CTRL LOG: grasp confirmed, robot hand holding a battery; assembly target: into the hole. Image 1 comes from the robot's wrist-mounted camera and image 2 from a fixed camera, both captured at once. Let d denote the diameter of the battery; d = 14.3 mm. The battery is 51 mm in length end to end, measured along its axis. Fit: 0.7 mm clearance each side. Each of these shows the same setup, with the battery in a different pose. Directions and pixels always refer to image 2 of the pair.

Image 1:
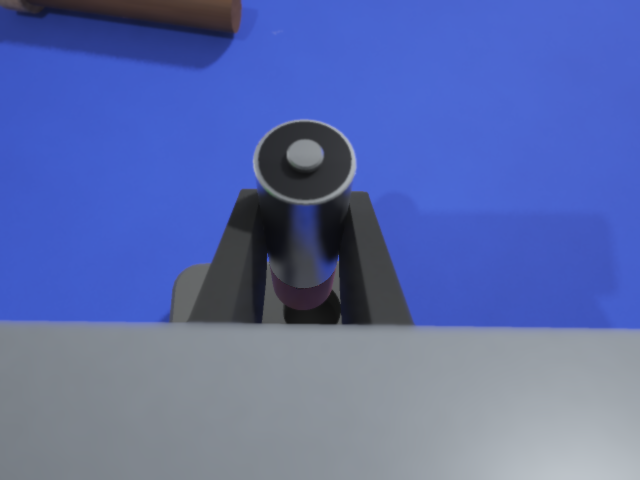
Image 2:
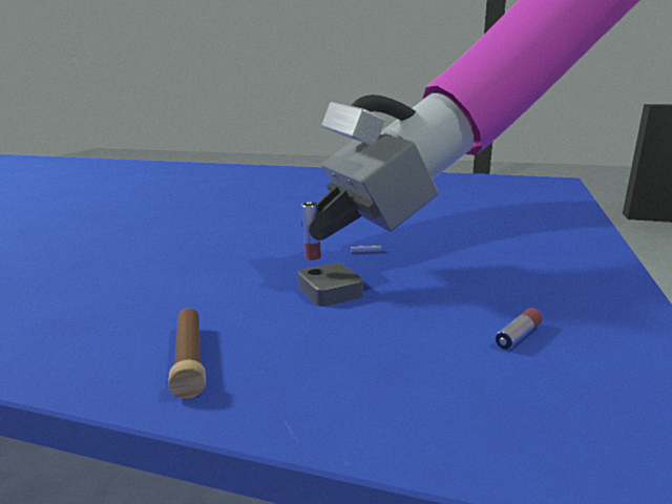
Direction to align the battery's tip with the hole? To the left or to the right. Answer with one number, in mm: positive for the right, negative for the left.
2

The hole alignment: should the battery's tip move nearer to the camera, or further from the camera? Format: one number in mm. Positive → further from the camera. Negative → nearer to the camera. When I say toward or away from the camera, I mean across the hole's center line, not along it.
3

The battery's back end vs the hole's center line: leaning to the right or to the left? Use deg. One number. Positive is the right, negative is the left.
-2
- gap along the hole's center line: 15 mm

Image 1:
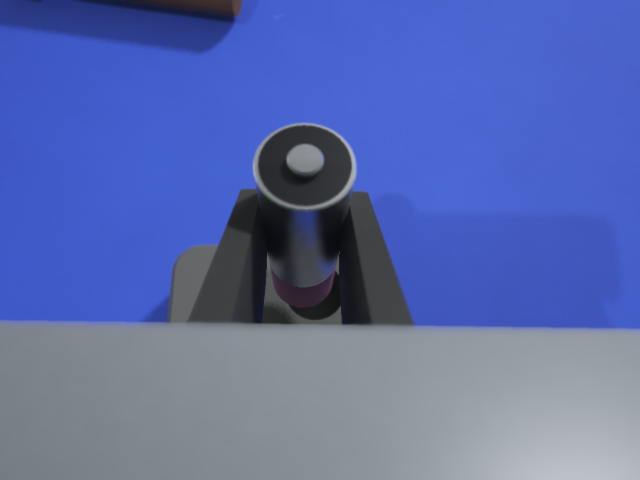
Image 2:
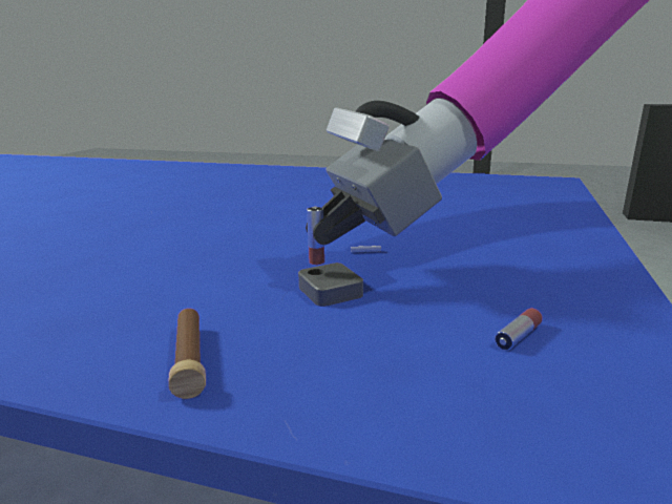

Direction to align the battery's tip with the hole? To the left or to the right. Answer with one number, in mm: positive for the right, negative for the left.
-1

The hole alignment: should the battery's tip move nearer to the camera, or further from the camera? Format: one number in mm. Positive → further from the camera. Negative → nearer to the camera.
3

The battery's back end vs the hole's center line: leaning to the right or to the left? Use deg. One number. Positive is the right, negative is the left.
0
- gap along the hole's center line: 11 mm
